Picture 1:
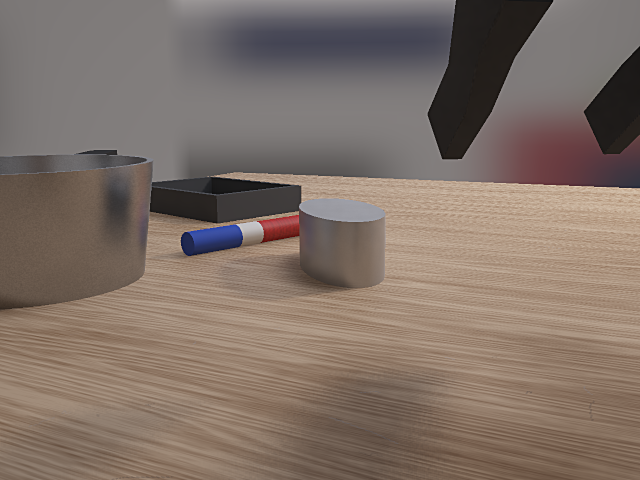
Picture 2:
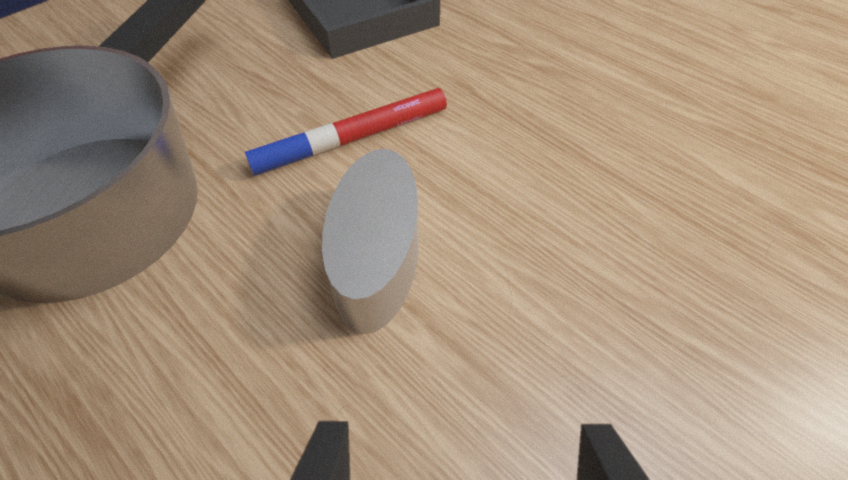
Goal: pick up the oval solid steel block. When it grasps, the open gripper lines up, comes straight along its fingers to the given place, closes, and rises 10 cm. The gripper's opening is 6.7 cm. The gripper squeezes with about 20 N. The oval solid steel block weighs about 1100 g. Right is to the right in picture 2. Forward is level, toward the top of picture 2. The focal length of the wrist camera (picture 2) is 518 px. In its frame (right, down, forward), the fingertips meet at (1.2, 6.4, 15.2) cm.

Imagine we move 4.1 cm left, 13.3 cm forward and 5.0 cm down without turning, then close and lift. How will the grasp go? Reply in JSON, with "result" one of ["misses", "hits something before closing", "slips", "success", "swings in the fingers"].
{"result": "success"}

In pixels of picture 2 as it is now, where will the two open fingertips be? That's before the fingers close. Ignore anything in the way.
(305, 215) and (433, 216)

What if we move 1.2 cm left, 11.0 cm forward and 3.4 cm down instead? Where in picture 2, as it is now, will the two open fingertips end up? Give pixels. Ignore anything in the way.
(353, 230) and (494, 231)

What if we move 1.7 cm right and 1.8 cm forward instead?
(408, 397) and (621, 399)
